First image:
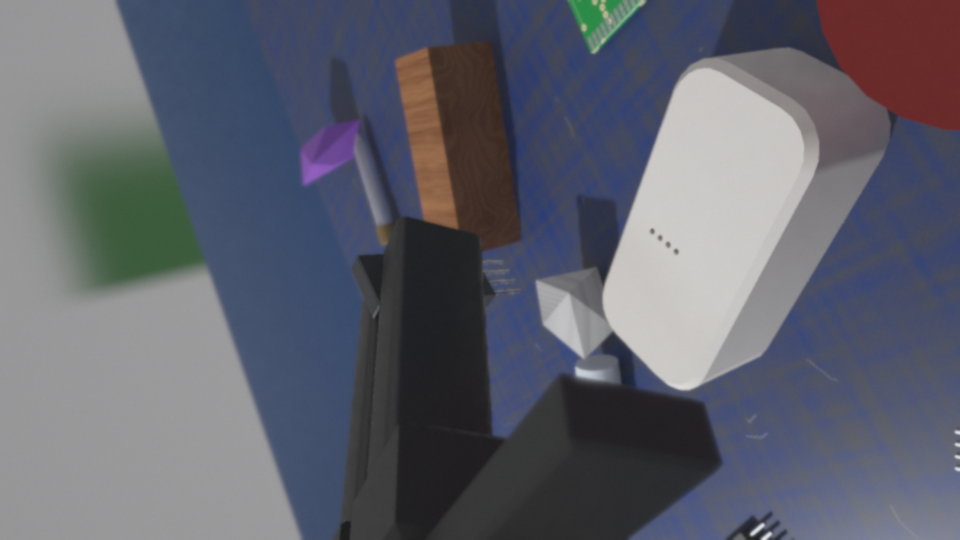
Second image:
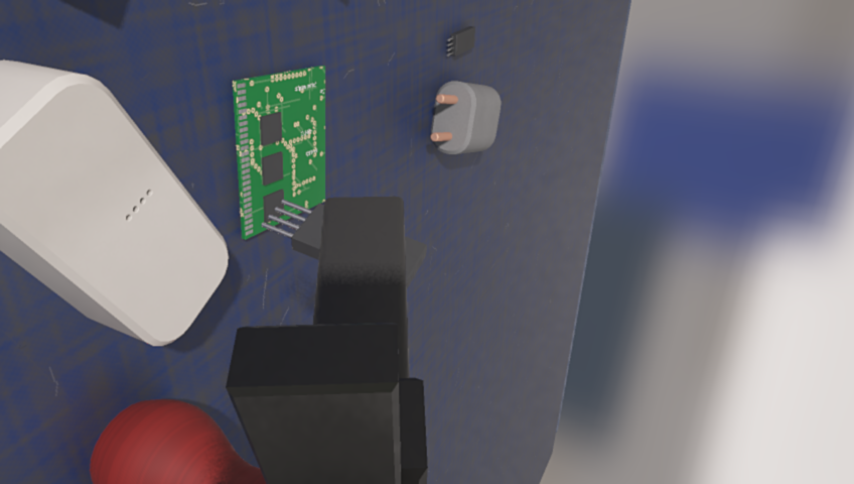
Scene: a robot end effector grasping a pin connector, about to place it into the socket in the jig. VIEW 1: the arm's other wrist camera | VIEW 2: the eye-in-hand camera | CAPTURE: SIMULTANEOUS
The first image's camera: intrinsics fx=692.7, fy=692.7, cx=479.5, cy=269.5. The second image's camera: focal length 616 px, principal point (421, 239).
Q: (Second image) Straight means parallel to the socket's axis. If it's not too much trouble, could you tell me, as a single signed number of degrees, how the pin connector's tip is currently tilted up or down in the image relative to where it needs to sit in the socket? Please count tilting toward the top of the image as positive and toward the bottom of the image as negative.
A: +5°

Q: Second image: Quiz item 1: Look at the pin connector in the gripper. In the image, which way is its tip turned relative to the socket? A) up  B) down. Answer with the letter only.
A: A

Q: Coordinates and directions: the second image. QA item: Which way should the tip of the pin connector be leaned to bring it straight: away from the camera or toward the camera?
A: The tip should be leaned 12° away from the camera.

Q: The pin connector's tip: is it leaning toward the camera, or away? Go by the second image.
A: toward

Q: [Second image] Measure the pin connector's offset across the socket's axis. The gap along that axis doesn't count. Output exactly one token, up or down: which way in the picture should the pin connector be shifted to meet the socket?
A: down

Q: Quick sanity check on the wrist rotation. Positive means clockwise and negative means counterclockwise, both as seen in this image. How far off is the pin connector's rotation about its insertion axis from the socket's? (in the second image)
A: 12°
